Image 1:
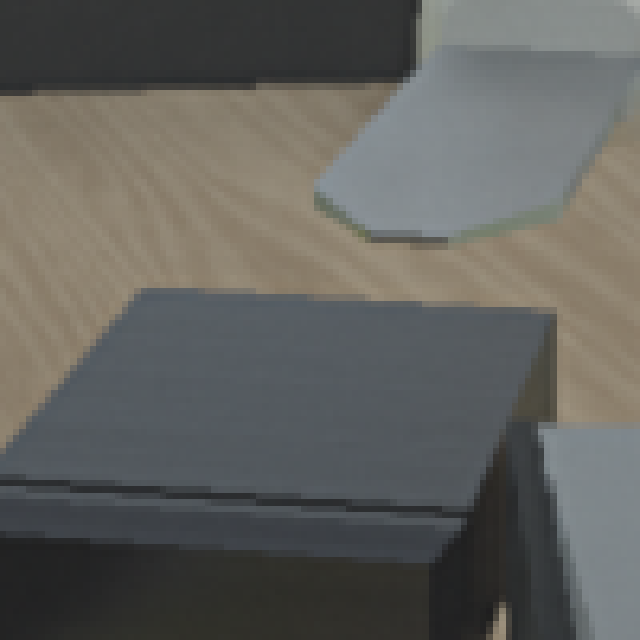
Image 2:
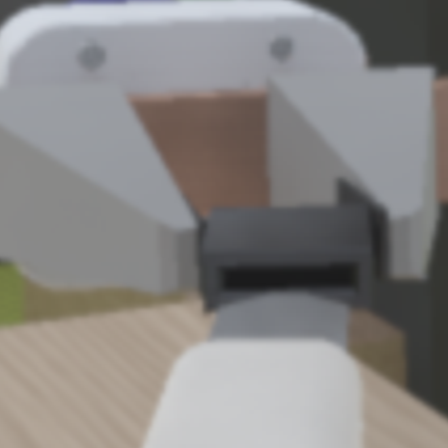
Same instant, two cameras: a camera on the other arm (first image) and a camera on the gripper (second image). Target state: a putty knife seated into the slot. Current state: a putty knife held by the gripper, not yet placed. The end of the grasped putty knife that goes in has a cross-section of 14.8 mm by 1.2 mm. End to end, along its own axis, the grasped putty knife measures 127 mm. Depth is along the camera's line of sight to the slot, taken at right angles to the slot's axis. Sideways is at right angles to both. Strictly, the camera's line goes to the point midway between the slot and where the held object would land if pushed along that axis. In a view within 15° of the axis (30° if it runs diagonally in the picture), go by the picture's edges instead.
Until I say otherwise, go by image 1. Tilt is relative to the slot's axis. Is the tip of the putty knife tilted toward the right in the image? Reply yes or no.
no

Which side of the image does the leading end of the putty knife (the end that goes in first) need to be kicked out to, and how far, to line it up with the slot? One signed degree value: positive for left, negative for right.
-1.6°

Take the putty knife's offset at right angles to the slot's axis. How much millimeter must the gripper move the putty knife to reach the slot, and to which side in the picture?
1 mm to the right

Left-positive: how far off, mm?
1 mm

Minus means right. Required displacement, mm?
-1 mm

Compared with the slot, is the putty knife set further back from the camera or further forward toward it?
Further forward

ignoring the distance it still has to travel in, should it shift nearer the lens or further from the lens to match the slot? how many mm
further from the lens, 2 mm
